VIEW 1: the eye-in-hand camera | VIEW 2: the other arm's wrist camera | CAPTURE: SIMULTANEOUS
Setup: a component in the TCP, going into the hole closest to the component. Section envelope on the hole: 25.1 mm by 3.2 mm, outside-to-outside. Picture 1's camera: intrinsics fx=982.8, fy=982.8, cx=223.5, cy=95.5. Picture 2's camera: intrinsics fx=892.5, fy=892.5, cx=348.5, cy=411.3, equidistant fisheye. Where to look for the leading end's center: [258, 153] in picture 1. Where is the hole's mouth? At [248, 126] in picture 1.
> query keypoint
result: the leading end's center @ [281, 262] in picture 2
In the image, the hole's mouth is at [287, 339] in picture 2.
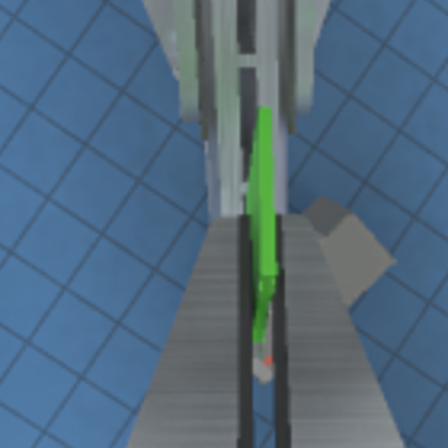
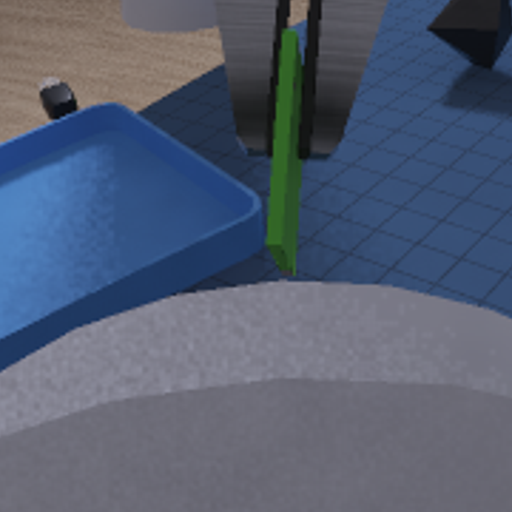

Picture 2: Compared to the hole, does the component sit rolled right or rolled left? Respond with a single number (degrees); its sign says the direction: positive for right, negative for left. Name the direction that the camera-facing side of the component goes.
-5
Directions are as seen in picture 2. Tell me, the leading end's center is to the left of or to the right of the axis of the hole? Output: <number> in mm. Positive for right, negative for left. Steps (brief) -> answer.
Leading end at [281, 262], hole at [287, 339]
Gap along the axis ≈ 12.0 mm
Pushed straight in, it lands at [285, 342]
Its miss has a component of 2.5 px left
Scale that way ≈ 6.63 px/mm
Offset = 2.5 / 6.63 = 0.4 mm
Answer: -0.4
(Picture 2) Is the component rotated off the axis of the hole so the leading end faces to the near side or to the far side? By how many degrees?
15° to the near side
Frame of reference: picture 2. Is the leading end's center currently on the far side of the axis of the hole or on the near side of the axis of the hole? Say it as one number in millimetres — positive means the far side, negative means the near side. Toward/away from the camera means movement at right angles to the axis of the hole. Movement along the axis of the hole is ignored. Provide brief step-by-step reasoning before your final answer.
Picture 2: leading end at [281, 262], hole at [287, 339]
Picture 1: leading end at [258, 153], hole at [248, 126]
Let g be the gap along the axis, d the offset away from picture 2's camera, and s the offset to the right in picture 2
s ≈ -0.4 mm
In picture 2 it looks 11.4 mm out along the axis: 0.98 g + 0.17 d = 11.4
In picture 1 it looks 4.7 mm out along the axis: 0.55 g + 0.83 d - 0.11 s = 4.7
Solving: g = 12.0 mm, d = -2.4 mm
Answer: -2.4
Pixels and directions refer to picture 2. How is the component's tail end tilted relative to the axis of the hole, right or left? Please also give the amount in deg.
6° right
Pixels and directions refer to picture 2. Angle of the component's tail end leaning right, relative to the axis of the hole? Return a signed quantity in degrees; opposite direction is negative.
6
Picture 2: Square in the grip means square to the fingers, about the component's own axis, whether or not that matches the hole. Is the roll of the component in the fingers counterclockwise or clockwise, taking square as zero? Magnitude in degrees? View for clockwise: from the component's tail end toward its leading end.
6° clockwise
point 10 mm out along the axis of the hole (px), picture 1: [255, 158]
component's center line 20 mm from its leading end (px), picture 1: [259, 251]
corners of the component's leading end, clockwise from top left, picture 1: [258, 105], [271, 106], [257, 196], [246, 195]
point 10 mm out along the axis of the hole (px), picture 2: [284, 274]
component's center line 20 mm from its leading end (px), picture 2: [290, 134]
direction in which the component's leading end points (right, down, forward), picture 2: [-0.05, 1.00, -0.02]
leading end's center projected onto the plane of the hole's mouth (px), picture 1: [250, 115]
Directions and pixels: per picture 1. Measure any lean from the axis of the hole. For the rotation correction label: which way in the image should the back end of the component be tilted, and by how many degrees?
Right, 8°
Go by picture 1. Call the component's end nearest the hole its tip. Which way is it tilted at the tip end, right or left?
right
